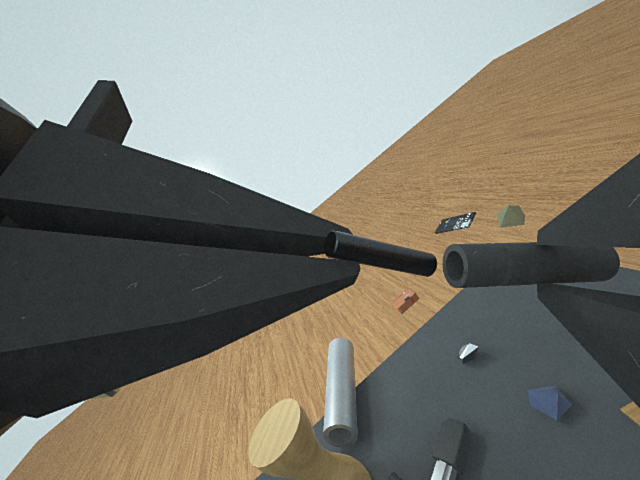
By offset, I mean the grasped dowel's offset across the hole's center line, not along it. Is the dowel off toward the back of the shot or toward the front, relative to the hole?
Toward the back
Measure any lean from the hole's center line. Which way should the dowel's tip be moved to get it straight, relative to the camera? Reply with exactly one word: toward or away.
toward
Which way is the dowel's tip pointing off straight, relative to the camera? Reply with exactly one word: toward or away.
away
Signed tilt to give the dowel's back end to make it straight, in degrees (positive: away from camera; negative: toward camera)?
+17°
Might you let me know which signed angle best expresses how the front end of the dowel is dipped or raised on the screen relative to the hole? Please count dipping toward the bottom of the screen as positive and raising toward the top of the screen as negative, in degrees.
+11°
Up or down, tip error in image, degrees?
Down 11°
